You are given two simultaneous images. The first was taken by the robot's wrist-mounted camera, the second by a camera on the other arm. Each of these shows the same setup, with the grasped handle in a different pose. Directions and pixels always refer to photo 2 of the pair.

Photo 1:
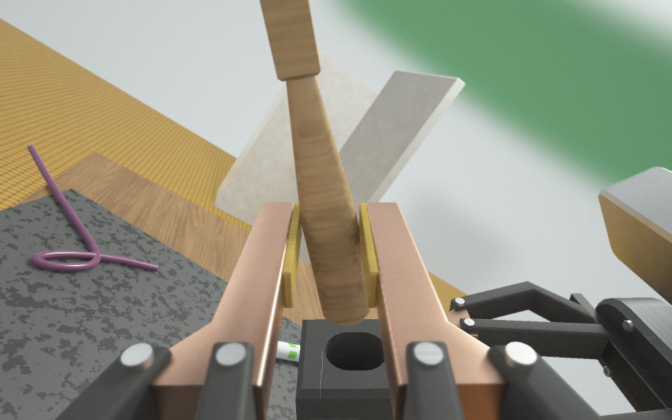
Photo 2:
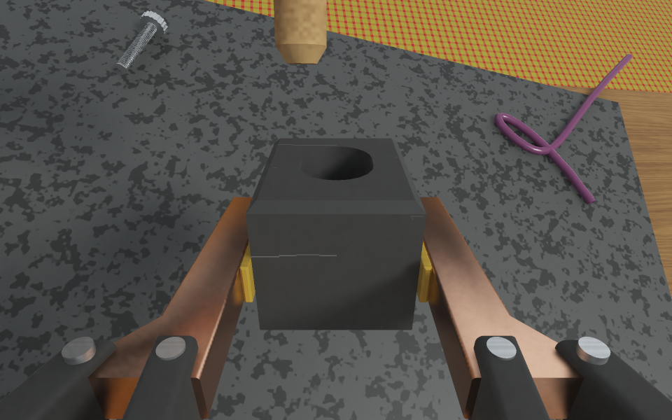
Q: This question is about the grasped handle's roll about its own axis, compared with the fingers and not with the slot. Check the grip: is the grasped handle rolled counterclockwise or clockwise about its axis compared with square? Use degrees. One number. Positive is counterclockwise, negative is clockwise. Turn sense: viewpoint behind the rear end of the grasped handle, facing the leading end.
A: 0

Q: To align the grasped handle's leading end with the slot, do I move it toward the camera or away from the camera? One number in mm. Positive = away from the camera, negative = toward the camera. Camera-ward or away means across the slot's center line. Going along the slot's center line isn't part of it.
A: -4.0

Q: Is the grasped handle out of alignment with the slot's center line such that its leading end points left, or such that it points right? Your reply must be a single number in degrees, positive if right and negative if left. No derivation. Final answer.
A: -1

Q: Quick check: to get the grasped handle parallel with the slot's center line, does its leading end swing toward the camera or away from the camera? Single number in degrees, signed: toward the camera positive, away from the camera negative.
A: -10

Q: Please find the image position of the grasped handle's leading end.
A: (301, 63)

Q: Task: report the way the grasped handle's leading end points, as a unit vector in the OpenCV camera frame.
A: [-0.01, 0.95, 0.32]

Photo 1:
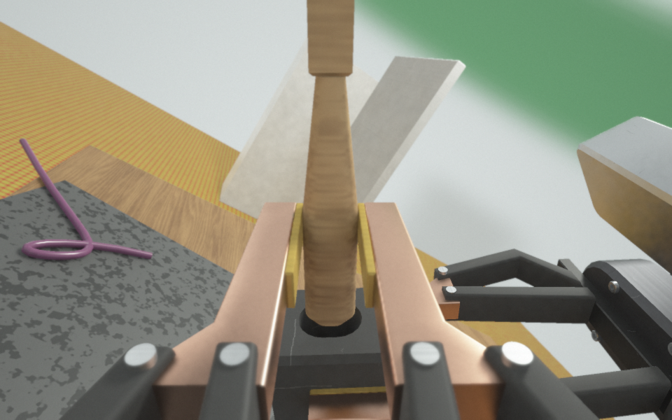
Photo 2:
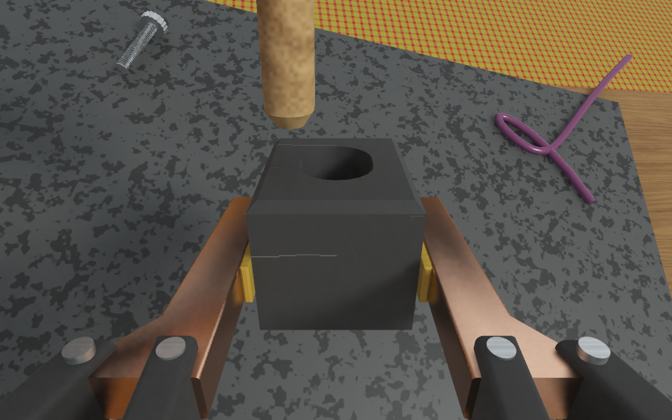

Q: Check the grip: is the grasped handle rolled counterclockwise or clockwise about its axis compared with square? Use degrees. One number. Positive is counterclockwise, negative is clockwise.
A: 0

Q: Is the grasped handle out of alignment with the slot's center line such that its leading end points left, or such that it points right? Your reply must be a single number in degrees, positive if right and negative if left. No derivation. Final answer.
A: -1

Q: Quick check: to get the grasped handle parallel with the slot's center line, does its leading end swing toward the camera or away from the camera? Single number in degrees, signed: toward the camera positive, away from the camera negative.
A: 2

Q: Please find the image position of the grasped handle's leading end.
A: (290, 122)

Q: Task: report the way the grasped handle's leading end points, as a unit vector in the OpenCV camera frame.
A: [-0.02, 0.86, 0.51]
